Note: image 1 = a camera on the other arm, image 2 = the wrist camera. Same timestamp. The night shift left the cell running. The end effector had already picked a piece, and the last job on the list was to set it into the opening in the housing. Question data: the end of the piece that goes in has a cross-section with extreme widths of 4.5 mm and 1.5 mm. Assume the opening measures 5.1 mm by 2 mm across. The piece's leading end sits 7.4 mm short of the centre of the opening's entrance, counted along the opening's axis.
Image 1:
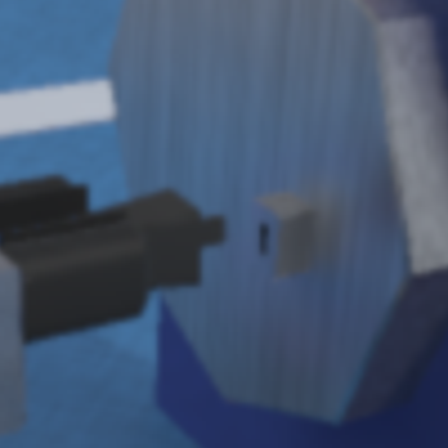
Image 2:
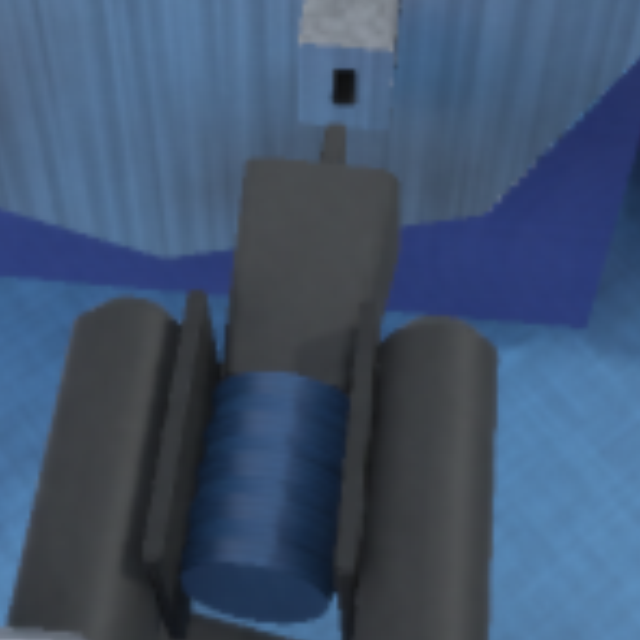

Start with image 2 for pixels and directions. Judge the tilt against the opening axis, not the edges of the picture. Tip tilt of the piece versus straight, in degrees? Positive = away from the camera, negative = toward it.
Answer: -2°
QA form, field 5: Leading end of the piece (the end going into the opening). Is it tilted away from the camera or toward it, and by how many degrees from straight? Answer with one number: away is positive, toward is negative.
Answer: -2°
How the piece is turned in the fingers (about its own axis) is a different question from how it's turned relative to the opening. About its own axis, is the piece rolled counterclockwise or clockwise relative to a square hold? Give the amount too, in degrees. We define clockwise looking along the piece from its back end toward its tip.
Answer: Hard to tell from this view: somewhere between 14° clockwise and 17° counterclockwise. I'd look again from closer, or from another side.
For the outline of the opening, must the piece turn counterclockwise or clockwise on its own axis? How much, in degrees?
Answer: Can't tell exactly from this view: somewhere between 16° clockwise and 14° counterclockwise. I'd look again from closer, or from another side.
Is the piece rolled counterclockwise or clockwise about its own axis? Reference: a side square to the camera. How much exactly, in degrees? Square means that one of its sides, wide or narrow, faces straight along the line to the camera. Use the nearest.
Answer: Hard to tell from this view: somewhere between 7° clockwise and 23° counterclockwise. A closer look or another angle would help.
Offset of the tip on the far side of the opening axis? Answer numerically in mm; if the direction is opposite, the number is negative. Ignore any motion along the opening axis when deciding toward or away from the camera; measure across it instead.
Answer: -3.2
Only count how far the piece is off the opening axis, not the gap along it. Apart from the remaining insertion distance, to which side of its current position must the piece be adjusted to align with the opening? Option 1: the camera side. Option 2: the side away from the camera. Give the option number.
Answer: 2
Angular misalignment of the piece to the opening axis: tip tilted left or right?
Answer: Right
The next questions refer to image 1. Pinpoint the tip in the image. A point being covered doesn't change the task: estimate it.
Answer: (223, 228)
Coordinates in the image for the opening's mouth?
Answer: (263, 238)
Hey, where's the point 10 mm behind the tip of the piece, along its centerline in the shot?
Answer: (162, 240)
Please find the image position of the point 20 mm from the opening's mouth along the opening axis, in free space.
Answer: (147, 263)
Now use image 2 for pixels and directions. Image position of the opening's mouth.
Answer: (344, 88)
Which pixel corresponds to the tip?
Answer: (337, 138)
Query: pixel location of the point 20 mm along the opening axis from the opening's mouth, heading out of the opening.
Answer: (319, 300)
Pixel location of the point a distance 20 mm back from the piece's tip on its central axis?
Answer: (294, 371)
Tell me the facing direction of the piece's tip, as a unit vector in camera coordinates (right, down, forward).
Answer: [0.14, -0.77, 0.62]
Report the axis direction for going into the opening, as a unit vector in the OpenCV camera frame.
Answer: [0.08, -0.76, 0.64]
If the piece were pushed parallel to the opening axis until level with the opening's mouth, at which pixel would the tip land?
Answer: (345, 64)
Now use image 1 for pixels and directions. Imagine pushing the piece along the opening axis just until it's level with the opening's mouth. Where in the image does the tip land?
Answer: (265, 220)
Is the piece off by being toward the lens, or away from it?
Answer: Toward the lens, 1.6 mm.
